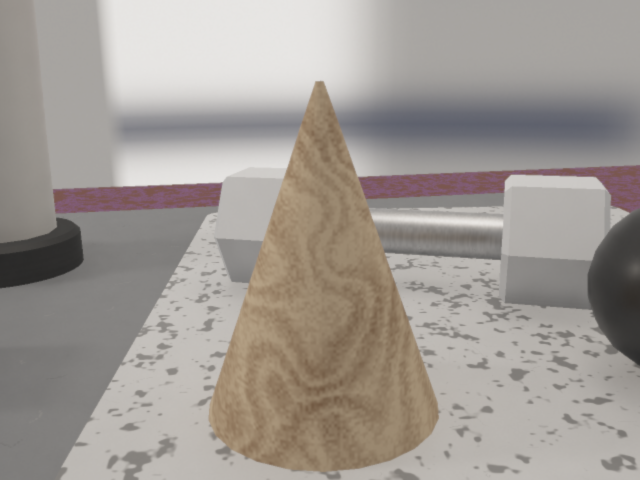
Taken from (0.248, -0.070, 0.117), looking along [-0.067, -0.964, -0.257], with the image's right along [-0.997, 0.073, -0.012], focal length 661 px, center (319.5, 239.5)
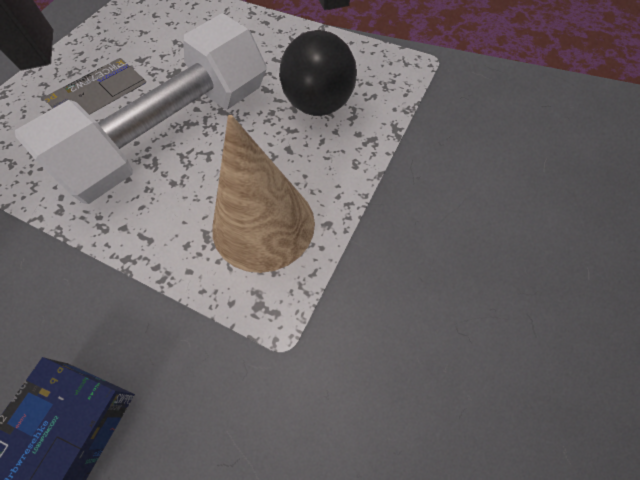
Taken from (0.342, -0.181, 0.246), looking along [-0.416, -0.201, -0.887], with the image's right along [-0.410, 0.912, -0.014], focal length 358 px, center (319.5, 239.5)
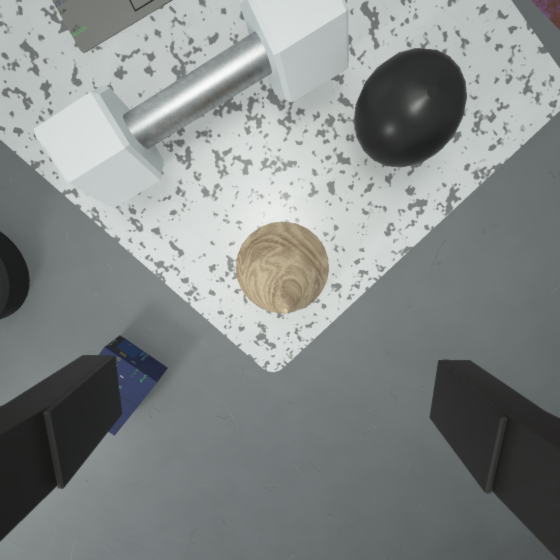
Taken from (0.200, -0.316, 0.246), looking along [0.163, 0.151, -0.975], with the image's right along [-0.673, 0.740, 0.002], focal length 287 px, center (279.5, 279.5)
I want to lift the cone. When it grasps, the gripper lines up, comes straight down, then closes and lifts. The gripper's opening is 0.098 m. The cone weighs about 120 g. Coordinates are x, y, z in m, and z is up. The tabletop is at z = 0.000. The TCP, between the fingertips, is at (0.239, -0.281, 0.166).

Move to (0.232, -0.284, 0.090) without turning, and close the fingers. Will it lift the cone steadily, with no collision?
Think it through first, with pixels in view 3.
Open fingertips: (196, 294) and (369, 297)
Their height above the table: 0.090 m
Way in: clear.
The fingers overlap it by 0.022 m from their tips.
Width at the pads: 0.017 m
Once gripped, the pads press on it about 20° from head-on.
Weight: about 120 g
Center of mass: (282, 275), 0.000 m horizontally from the middle of where it's gripped
The pads can hold that.
Answer: Yes

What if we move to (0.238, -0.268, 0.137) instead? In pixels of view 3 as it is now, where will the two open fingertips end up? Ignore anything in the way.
(185, 361) and (420, 364)
